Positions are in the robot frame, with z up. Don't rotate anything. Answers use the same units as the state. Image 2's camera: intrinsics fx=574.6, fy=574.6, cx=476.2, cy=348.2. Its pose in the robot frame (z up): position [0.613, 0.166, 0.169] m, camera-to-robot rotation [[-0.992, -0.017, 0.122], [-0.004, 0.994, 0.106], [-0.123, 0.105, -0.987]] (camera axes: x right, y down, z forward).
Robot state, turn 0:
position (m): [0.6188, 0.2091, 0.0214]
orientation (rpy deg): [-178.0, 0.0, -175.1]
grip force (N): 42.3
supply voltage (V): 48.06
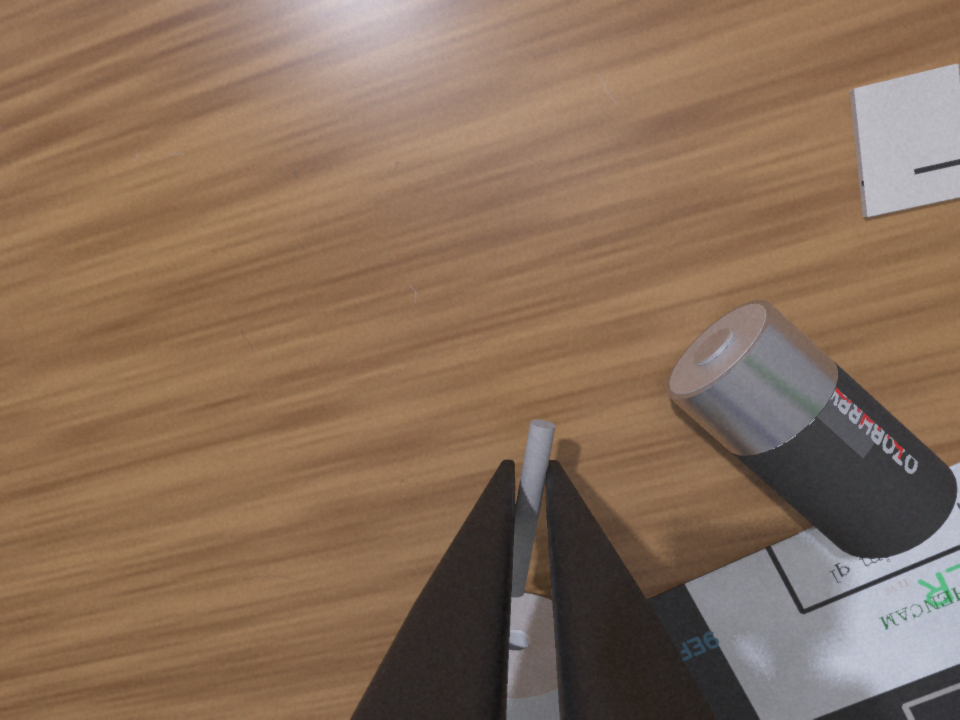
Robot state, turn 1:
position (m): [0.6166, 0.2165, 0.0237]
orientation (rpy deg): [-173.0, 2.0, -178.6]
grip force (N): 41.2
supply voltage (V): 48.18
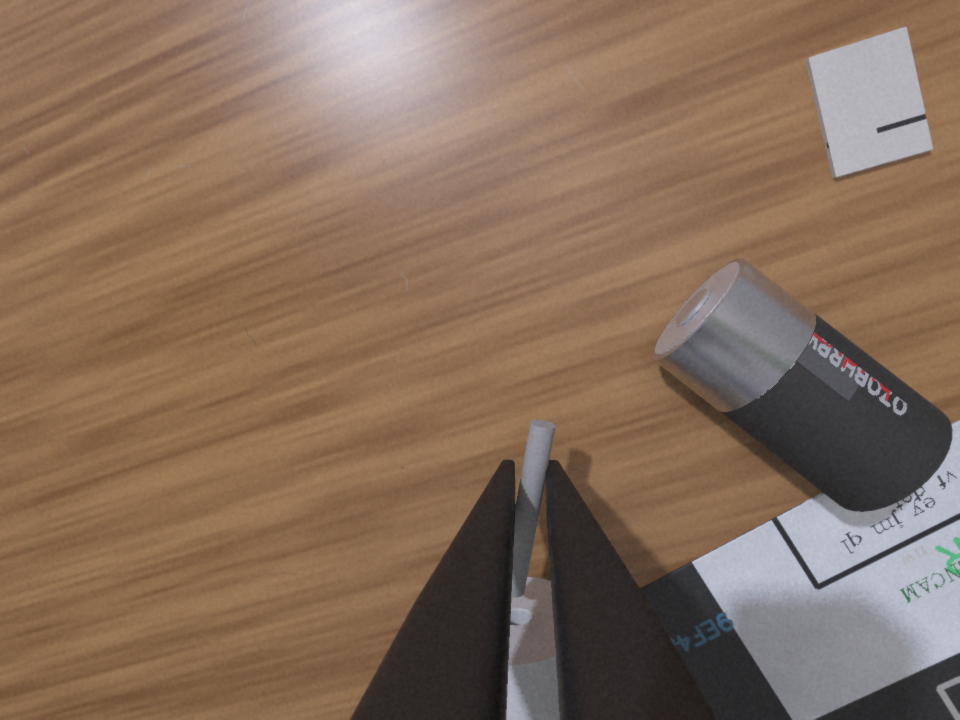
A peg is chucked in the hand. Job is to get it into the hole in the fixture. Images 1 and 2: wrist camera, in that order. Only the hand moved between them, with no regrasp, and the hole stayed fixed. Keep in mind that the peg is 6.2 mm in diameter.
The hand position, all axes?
[0.6166, 0.2165, 0.0237]

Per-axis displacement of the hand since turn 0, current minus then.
[-0.0022, 0.0074, 0.0023]

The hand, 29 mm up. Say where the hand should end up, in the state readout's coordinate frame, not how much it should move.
[0.6166, 0.2165, 0.0527]
